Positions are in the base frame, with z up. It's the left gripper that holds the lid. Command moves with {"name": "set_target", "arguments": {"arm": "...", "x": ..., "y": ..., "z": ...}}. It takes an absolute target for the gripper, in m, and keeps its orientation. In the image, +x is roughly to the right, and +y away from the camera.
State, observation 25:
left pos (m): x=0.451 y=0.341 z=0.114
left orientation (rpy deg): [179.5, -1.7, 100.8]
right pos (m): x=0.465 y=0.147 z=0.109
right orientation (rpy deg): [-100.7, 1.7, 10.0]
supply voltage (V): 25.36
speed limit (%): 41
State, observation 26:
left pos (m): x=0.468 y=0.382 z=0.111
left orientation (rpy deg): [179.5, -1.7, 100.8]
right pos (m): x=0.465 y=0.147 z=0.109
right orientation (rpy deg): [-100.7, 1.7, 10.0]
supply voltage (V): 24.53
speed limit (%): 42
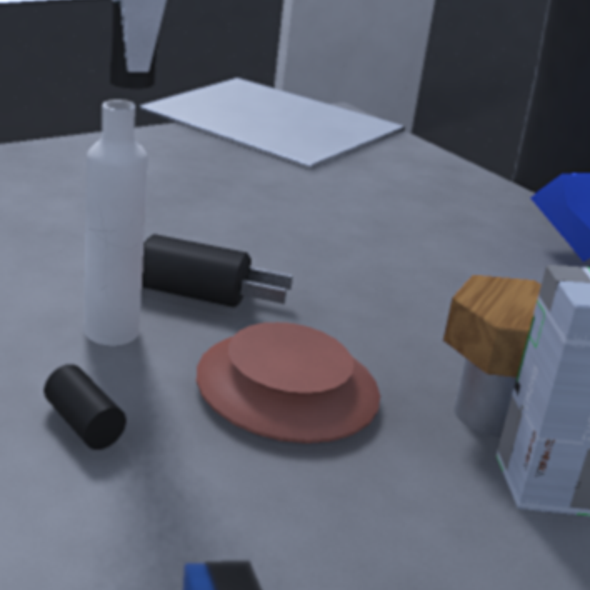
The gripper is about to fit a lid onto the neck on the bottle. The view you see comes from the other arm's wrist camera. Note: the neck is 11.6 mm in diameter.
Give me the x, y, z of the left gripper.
x=0.468 y=0.382 z=0.111

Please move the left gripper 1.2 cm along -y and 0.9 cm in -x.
{"name": "set_target", "arguments": {"arm": "left", "x": 0.459, "y": 0.370, "z": 0.111}}
